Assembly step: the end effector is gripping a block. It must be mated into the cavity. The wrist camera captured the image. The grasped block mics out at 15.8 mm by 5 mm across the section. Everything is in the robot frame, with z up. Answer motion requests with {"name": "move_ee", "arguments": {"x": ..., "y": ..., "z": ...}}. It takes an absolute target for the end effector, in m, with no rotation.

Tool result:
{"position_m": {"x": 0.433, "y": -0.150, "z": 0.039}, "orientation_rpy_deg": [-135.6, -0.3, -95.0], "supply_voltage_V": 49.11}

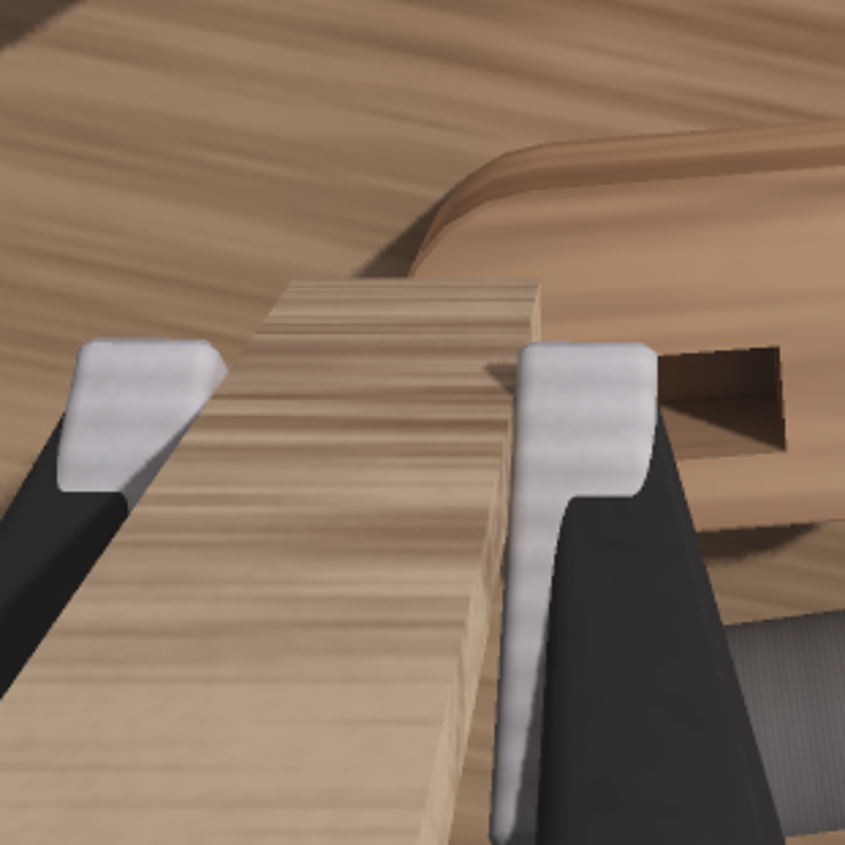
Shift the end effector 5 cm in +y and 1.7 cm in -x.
{"name": "move_ee", "arguments": {"x": 0.416, "y": -0.100, "z": 0.039}}
